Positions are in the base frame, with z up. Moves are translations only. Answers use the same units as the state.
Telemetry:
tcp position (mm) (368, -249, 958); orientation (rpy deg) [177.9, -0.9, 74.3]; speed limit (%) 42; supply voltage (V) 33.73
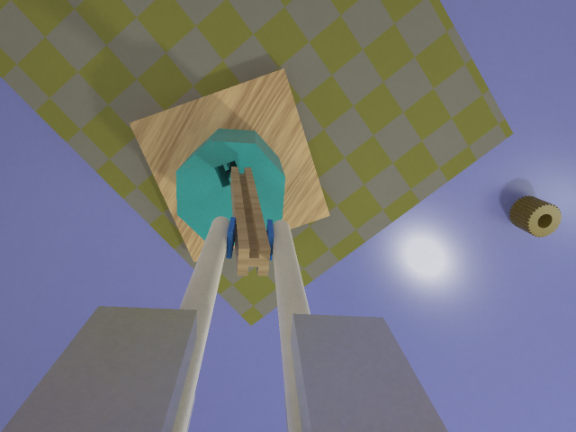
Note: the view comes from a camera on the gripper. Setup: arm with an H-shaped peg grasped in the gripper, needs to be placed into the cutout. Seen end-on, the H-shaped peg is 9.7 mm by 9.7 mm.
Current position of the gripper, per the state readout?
(368, -249, 958)
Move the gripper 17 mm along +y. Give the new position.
(368, -232, 958)
